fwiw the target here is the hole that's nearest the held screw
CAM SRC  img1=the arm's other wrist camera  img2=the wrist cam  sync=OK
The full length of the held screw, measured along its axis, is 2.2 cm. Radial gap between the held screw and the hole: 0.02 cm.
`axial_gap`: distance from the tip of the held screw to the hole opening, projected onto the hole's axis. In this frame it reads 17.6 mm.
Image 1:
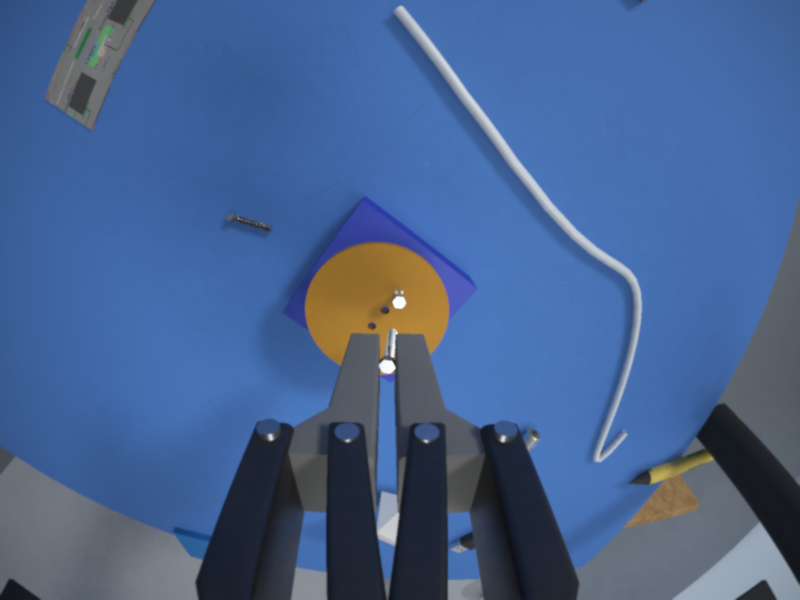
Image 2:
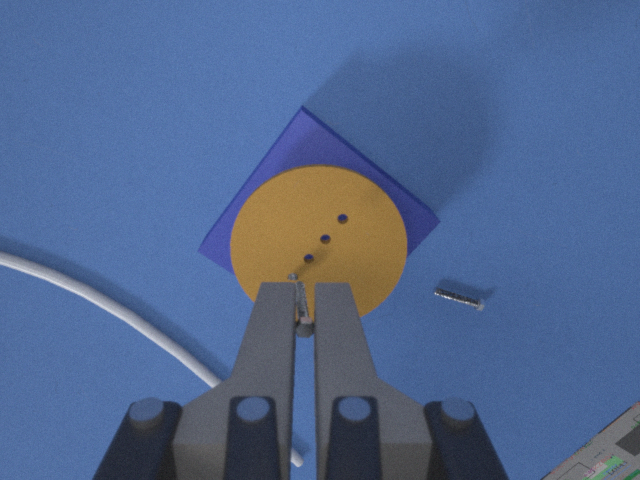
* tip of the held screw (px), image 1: [392, 332]
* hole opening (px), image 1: [385, 310]
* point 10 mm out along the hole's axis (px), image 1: [384, 322]
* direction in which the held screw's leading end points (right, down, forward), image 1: [0.06, -0.38, 0.92]
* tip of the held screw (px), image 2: [299, 285]
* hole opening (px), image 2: [308, 258]
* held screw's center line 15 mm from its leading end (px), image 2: [303, 314]
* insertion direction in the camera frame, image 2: [-0.03, -0.40, 0.92]
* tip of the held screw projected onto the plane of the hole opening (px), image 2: [300, 258]
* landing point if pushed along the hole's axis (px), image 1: [392, 310]
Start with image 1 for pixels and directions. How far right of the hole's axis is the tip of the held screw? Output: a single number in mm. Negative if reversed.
+3
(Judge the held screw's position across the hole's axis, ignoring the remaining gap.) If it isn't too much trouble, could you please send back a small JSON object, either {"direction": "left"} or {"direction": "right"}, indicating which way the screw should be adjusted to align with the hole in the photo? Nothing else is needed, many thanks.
{"direction": "left"}
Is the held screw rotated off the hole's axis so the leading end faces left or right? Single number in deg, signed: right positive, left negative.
+5
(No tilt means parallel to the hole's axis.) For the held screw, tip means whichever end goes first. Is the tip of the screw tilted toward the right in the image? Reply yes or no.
yes
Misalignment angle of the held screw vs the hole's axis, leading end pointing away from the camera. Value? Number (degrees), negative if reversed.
+1
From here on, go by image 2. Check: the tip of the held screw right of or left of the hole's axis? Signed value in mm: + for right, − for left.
-3
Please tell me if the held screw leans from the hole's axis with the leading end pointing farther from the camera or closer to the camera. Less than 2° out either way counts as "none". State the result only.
none
